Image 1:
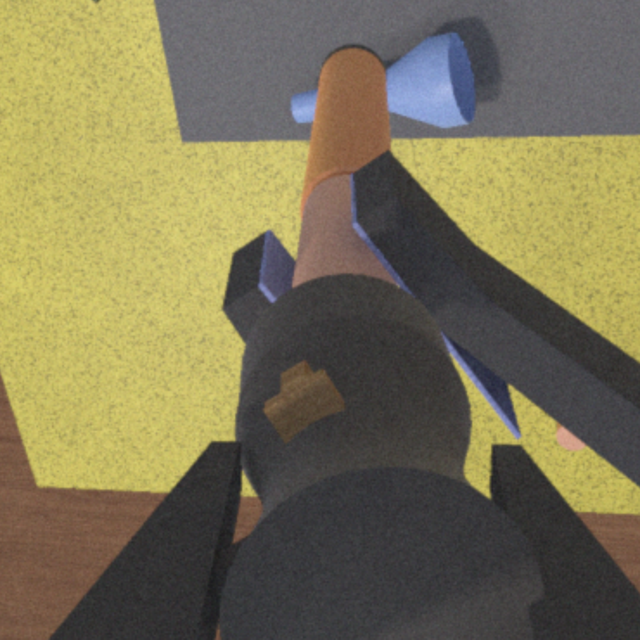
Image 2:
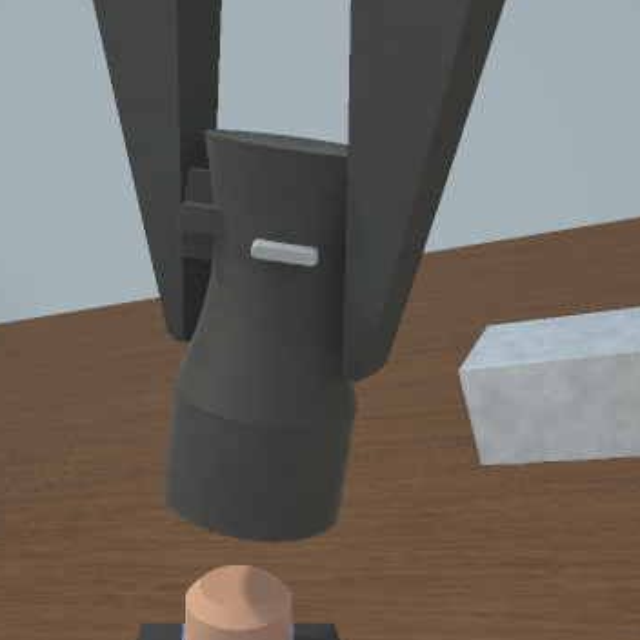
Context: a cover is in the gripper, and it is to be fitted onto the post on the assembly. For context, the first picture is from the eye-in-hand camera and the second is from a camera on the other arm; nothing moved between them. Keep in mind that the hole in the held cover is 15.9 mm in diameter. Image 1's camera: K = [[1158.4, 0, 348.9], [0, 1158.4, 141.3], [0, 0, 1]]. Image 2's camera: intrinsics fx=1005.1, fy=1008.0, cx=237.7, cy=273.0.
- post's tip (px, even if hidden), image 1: (343, 341)
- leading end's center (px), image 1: (345, 372)
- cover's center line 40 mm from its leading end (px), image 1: (374, 558)
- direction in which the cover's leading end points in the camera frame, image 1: [-0.06, -0.19, 0.98]
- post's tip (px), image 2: (238, 585)
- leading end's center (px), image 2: (250, 500)
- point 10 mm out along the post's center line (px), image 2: (239, 519)
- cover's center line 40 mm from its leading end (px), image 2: (291, 209)
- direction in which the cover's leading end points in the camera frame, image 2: [-0.13, 0.97, 0.20]
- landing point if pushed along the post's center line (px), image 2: (250, 579)
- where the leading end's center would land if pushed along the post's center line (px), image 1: (346, 326)
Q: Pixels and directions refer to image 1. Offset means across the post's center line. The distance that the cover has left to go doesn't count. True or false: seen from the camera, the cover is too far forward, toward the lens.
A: True
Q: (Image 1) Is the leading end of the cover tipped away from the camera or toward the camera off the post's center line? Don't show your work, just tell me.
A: away
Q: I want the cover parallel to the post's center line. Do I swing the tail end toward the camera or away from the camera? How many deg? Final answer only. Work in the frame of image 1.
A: away, 6°
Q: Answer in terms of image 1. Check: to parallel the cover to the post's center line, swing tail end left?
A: yes
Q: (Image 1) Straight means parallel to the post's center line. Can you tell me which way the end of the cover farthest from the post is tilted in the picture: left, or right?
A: Right
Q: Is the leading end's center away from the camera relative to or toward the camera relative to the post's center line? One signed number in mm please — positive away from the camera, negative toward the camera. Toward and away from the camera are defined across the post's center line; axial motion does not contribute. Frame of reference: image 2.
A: 1.4
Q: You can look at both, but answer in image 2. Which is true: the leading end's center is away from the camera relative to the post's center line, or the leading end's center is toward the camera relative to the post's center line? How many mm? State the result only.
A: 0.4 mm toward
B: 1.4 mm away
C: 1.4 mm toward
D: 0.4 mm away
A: B
